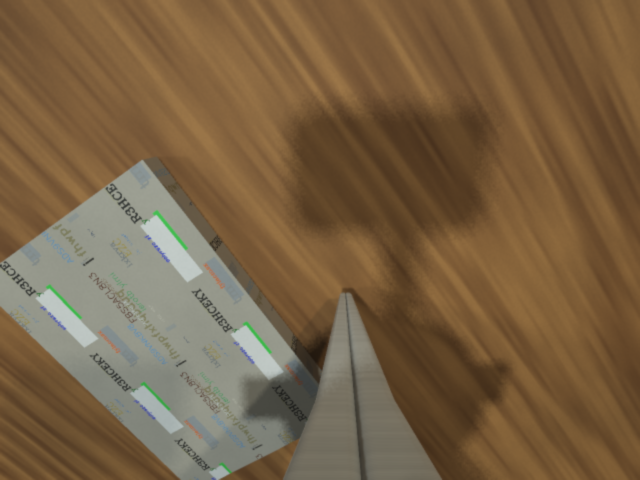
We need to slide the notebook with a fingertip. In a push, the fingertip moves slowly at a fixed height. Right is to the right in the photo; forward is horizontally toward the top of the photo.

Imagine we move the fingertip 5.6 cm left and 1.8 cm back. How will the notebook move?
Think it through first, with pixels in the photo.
The push goes from (345, 297) to (212, 335).
In the photo, it goes mostly left.
The center of mass is at (177, 345).
The push's line passes through the center of mass.
Pushing left, through the center of mass, slides it with almost no turn.
Answer: It slides along with almost no turn.

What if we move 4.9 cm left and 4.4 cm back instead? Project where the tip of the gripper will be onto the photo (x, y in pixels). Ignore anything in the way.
(234, 384)

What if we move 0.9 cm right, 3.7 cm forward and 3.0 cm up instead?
(386, 233)

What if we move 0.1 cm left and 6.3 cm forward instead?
(346, 138)
